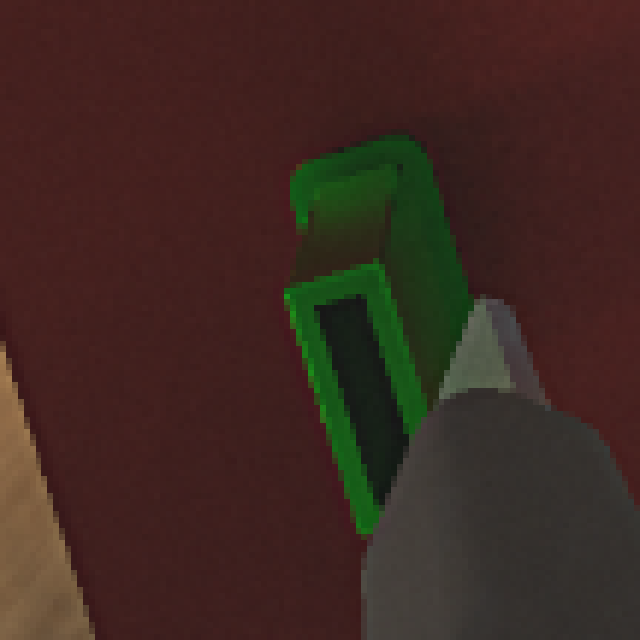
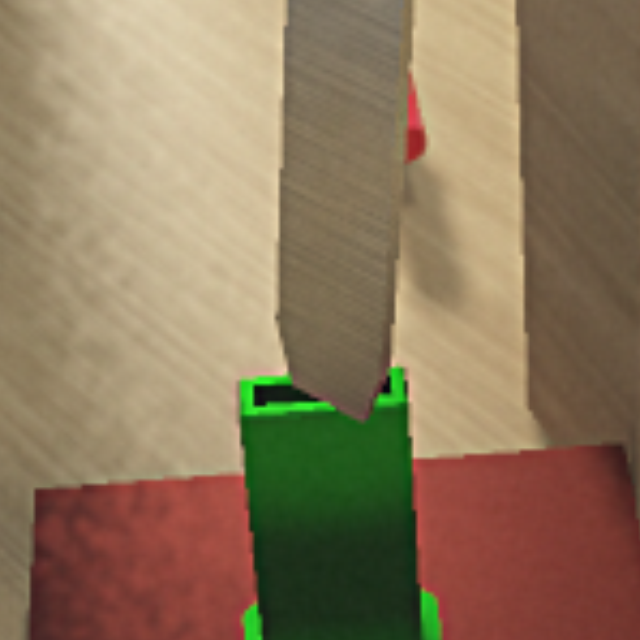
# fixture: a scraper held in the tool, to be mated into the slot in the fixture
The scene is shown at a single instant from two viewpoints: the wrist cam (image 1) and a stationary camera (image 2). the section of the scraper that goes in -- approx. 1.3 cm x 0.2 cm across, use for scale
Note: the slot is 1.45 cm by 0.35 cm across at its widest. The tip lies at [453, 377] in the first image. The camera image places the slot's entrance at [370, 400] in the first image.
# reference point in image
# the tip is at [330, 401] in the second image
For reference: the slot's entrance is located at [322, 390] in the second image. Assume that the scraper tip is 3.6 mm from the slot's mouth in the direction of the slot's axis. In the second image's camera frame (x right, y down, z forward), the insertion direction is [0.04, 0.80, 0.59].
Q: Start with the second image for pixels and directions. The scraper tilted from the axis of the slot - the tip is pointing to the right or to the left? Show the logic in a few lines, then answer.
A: Tip at [330, 401]
30 mm back along its center line: [341, 176]
If it were straight, that would be at [311, 160]
The difference has a component of 28.0 px to the right
At about 10.39 px/mm, that's 28.0 / 10.39 = 2.7 mm
Its tail end leans asin(2.7 / 30) = 5° that way, so its tip points to the left
Answer: Left
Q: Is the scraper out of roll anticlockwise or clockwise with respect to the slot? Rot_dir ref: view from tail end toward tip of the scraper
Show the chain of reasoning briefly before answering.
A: Across its tip, its midline runs from [294, 381] to [366, 420]
Matched to the slot, that would run from [285, 401] to [374, 400]
So it's rolled about 39° clockwise
Answer: Clockwise
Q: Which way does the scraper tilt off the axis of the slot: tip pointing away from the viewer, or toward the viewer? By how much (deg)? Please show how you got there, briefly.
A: If it were straight, the scraper would be seen about 51° from end-on
It's seen about 46° from end-on
Its tail end leans 51 - 46 = 5° toward the viewer, so its tip points away from the viewer
Answer: Away, 5°
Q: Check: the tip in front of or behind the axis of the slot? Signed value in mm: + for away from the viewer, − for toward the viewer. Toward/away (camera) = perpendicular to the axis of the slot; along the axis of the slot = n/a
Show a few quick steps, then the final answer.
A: The second image: tip at [330, 401], slot at [322, 390]
The first image: tip at [453, 377], slot at [370, 400]
Let g be the gap along the axis, d the offset away from the second image's camera, and s the offset to the right in the second image
s ≈ 0.7 mm
In the second image it looks -1.2 mm out along the axis: 0.77 g + 0.63 d = -1.2
In the first image it looks 5.1 mm across the axis (right is positive): -0.89 d - 0.46 s = 5.1
Solving: g = 3.4 mm, d = -6.1 mm
Answer: -6.1
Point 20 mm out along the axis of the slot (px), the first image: [354, 483]
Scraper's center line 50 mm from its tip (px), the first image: [484, 506]
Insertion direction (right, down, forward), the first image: [-0.02, -0.05, 1.00]
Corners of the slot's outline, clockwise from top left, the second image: [253, 385], [390, 374], [392, 395], [254, 406]
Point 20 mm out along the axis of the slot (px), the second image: [310, 236]
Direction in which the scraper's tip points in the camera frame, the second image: [-0.05, 0.75, 0.66]
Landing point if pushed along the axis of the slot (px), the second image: [332, 427]
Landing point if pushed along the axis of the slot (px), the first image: [455, 363]
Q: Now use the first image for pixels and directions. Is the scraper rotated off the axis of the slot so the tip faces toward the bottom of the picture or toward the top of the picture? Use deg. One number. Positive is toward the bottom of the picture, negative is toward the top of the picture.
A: 6
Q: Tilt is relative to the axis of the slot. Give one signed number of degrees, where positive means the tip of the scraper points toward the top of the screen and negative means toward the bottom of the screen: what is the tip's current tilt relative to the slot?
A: -6
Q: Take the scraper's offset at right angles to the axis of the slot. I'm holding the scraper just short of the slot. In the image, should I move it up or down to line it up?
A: down
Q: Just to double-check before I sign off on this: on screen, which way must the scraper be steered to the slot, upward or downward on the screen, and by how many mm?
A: Downward, 2.5 mm
